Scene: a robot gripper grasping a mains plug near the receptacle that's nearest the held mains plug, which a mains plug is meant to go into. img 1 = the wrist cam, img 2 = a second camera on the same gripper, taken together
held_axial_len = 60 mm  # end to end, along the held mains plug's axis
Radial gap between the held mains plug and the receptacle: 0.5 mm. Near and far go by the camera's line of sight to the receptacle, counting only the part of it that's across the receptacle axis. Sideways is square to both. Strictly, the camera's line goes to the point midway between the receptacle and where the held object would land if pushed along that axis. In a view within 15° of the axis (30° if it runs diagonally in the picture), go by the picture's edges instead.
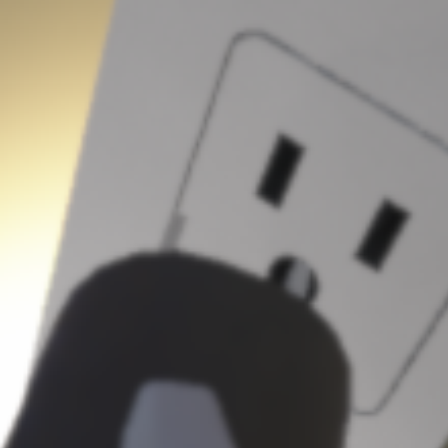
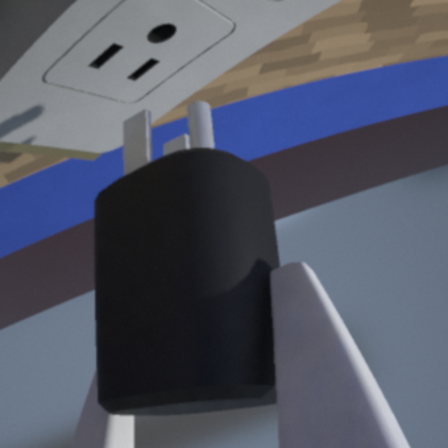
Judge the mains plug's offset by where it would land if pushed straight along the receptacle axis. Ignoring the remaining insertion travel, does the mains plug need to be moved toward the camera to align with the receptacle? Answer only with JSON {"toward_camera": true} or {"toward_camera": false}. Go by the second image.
{"toward_camera": true}
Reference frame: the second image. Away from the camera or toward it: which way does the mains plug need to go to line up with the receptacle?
toward
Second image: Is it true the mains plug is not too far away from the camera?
No
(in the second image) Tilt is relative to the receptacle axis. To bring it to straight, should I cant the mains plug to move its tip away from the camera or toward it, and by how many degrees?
Tip toward the camera, 12°
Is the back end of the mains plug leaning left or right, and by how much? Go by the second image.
Left, 16°
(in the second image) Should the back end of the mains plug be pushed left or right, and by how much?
Right, 16°
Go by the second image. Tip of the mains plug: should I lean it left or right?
Left.
